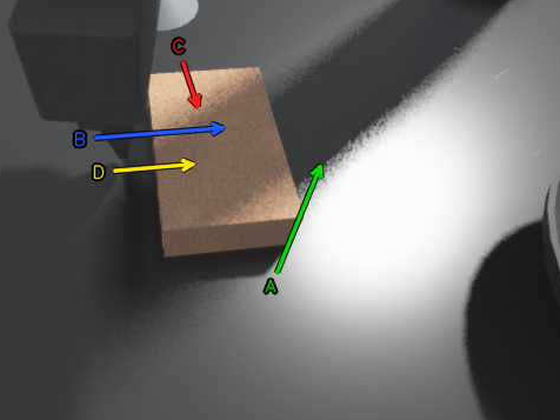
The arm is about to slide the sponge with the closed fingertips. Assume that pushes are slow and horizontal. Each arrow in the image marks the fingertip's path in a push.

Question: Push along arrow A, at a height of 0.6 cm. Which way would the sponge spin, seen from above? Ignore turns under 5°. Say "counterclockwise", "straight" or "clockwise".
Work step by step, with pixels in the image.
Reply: The push goes from (277, 271) to (320, 166).
In the image, it goes mostly up.
The center of mass is at (215, 154). Projected to the push's height, it's at (214, 163).
The push's line passes right of the center of mass.
Pushing up, right of the center of mass, turns it counterclockwise.
Answer: counterclockwise
